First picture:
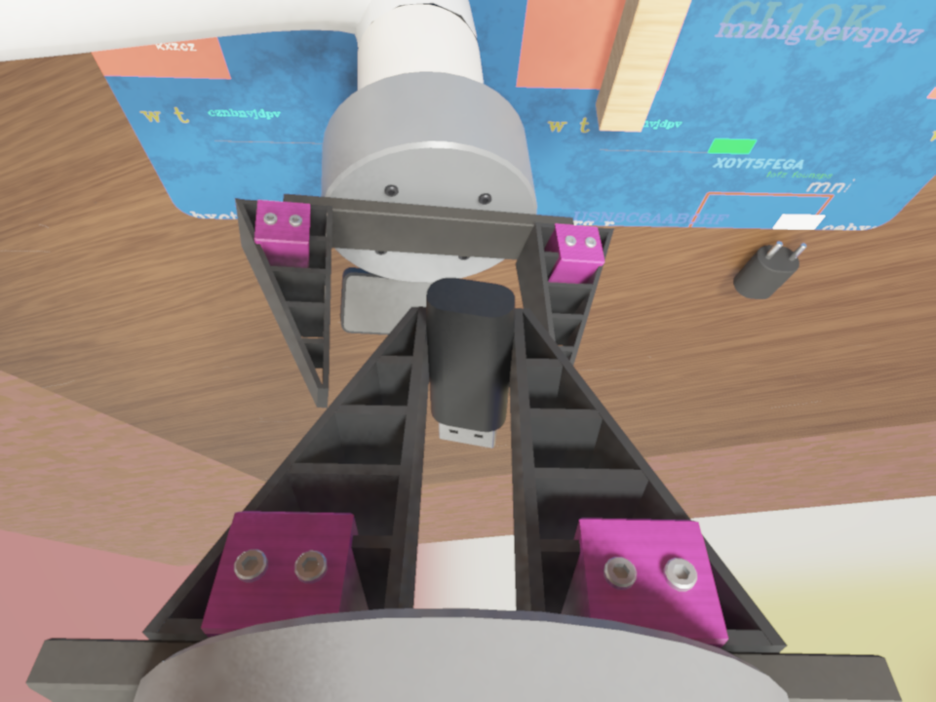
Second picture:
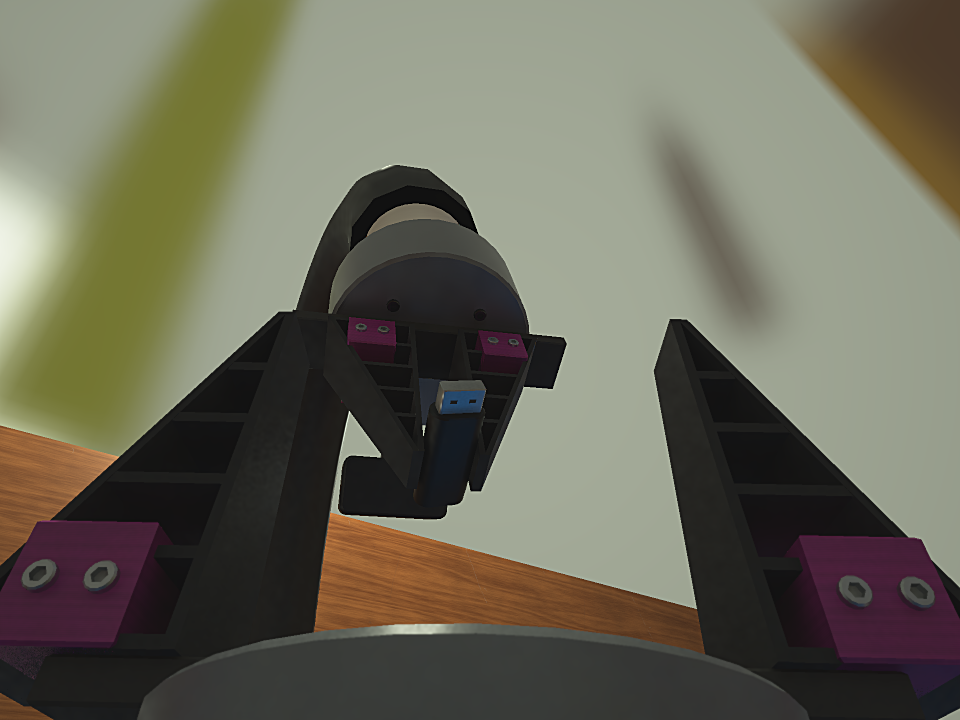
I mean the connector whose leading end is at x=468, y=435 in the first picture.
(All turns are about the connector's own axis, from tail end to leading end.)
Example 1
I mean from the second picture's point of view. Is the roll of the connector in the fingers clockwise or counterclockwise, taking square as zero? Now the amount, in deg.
Counterclockwise, 11°
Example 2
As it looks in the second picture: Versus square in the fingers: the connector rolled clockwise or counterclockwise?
Counterclockwise
